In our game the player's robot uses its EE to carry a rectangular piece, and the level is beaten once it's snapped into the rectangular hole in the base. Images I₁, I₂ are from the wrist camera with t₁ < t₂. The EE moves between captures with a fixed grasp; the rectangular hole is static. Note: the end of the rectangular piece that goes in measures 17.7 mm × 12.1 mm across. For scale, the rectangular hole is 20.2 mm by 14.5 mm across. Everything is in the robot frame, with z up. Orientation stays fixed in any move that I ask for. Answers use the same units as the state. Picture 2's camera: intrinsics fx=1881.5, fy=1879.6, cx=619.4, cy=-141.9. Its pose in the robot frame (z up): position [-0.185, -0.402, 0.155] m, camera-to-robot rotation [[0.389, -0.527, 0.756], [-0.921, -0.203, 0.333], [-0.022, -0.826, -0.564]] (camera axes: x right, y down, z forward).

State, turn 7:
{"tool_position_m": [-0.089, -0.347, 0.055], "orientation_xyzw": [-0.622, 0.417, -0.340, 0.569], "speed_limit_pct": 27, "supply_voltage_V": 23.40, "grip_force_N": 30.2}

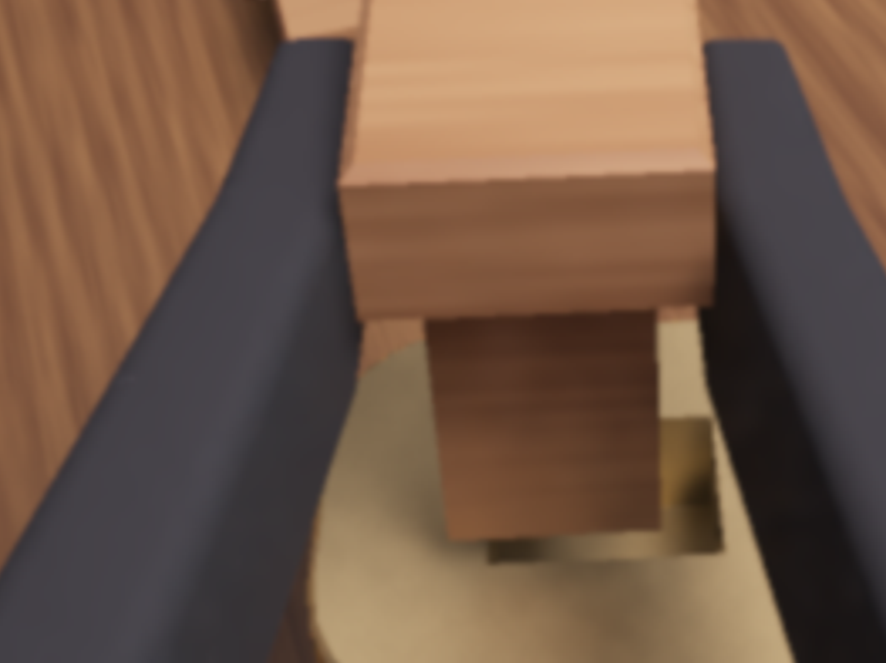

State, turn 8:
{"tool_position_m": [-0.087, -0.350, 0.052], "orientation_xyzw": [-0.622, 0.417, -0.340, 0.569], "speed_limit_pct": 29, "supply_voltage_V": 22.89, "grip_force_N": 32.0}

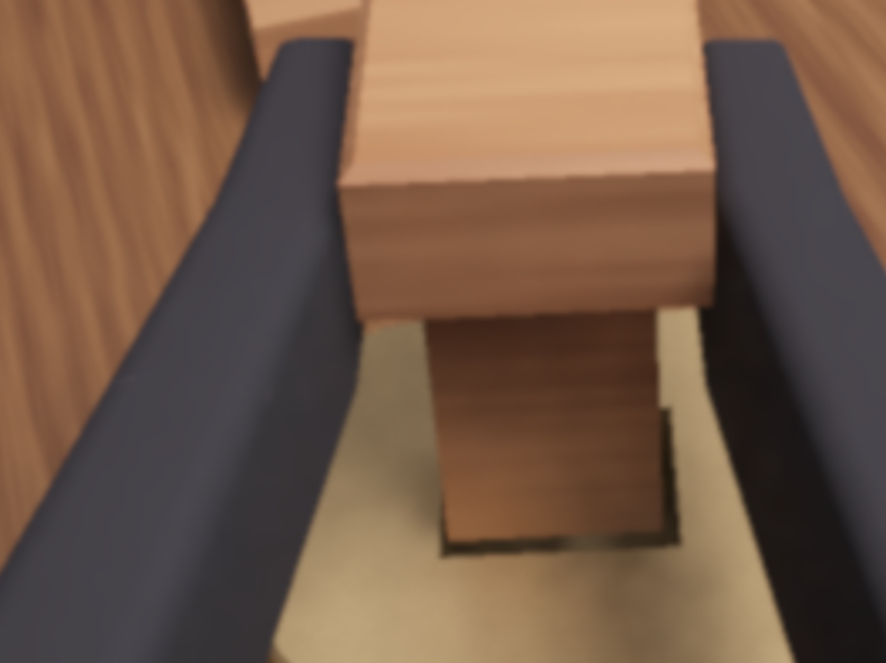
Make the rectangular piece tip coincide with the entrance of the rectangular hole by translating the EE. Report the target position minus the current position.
[0.001, 0.000, -0.001]
